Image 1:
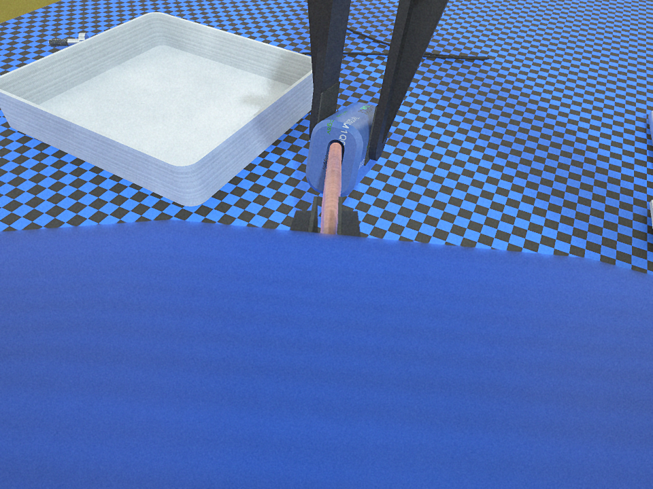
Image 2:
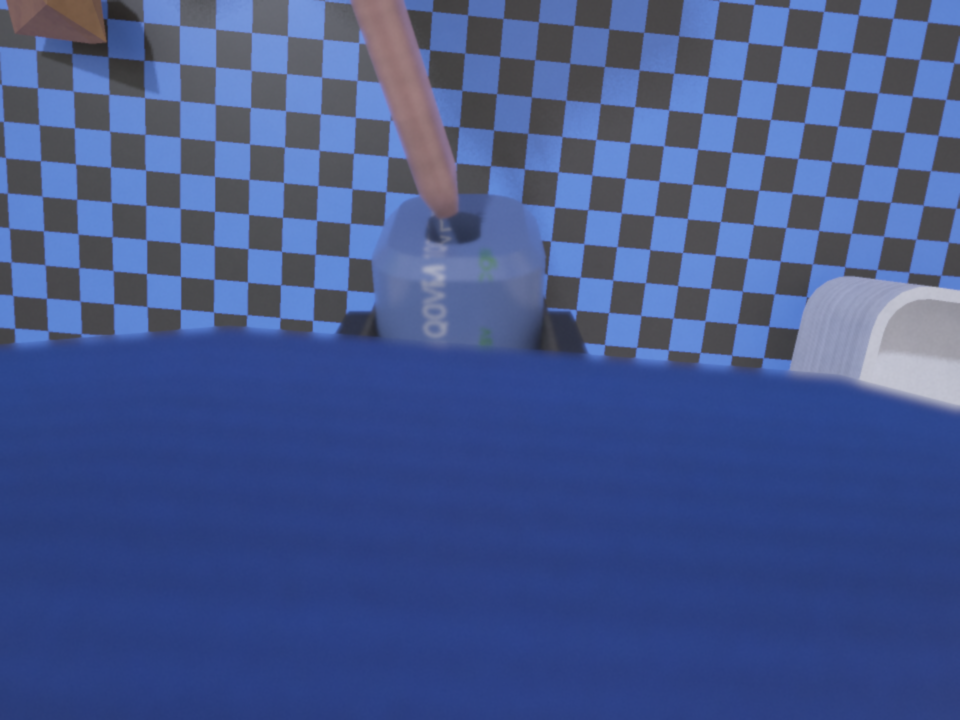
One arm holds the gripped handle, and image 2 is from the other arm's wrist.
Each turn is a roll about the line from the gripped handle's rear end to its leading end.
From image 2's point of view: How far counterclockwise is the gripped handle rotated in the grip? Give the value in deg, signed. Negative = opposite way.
-9

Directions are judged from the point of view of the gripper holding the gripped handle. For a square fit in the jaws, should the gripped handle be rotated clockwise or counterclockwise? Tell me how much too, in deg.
counterclockwise, 9 degrees

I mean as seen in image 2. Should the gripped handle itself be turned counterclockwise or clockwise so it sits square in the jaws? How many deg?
counterclockwise, 9 degrees

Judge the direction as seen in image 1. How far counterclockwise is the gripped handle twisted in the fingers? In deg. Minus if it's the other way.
-9
